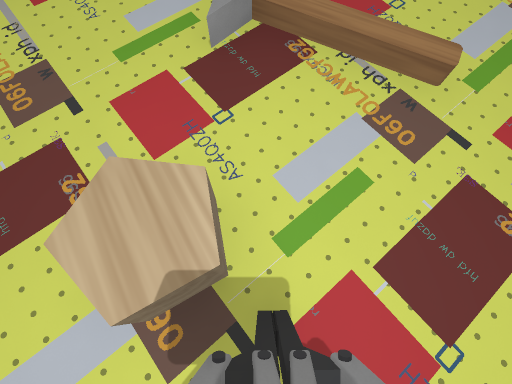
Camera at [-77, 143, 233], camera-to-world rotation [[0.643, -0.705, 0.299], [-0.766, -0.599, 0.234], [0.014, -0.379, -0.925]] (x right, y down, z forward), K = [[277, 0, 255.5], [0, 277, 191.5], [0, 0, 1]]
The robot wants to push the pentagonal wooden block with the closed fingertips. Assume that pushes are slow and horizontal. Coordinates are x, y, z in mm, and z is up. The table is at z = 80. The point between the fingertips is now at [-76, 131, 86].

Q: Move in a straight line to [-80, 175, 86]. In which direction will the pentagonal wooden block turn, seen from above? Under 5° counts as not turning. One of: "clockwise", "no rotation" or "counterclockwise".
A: no rotation

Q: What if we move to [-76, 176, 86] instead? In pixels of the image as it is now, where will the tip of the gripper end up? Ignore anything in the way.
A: [205, 260]

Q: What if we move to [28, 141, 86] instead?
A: [366, 164]

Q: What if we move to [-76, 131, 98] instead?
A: [274, 323]
